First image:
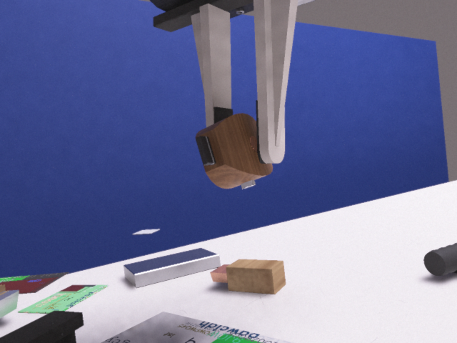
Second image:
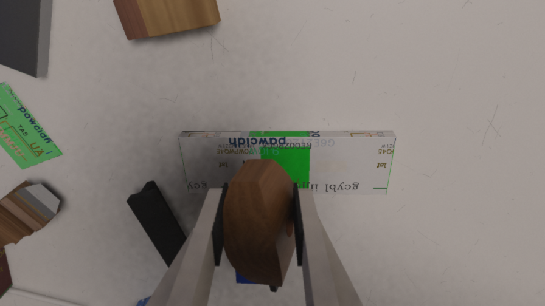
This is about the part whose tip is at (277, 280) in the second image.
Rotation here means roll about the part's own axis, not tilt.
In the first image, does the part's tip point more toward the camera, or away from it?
toward

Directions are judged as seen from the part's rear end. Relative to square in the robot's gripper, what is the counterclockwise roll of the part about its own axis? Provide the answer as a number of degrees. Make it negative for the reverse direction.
-18
